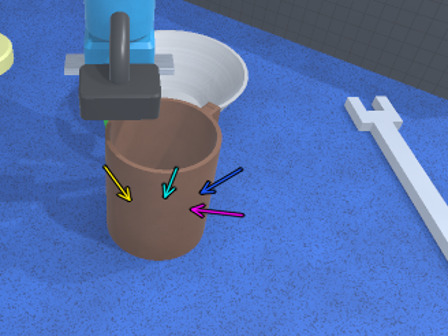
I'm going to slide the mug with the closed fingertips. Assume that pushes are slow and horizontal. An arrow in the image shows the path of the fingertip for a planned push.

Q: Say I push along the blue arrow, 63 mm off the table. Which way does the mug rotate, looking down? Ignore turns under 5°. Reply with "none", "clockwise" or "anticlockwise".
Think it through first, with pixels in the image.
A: The push goes from (240, 169) to (201, 192).
In the image, it goes mostly left.
The center of mass is at (162, 183). Projected to the push's height, it's at (164, 166).
The push's line passes below the center of mass.
Pushing left, below the center of mass, turns it clockwise.
Answer: clockwise
